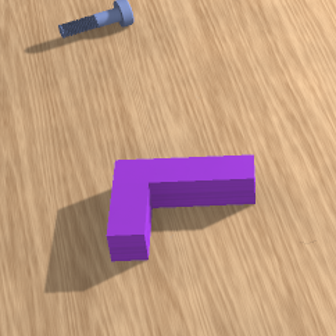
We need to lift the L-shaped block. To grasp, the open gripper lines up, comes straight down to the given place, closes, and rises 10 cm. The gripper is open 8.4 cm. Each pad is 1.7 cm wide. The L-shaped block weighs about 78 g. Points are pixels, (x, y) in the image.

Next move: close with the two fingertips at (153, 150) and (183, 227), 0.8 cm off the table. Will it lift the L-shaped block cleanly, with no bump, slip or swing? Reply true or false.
true
